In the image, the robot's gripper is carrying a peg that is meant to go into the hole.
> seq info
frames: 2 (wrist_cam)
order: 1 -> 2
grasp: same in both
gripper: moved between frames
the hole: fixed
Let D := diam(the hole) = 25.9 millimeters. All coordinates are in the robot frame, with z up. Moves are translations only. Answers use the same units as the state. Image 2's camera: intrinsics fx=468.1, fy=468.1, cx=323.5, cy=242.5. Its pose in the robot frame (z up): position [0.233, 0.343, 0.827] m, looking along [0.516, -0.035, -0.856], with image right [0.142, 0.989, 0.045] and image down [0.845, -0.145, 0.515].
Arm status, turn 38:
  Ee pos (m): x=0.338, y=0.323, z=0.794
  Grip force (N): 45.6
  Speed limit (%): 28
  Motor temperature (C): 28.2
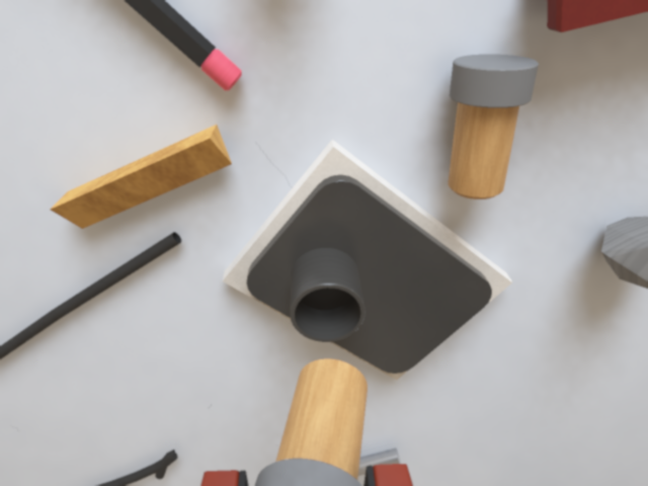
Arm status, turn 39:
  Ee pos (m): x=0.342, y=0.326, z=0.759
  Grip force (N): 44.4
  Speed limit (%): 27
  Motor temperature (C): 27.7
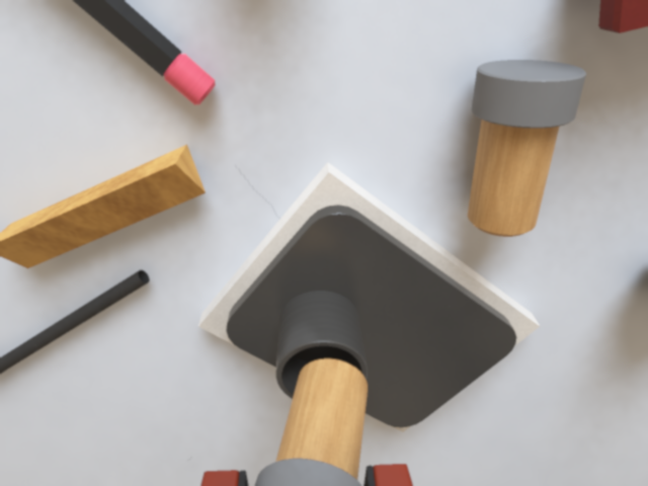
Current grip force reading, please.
44.4 N
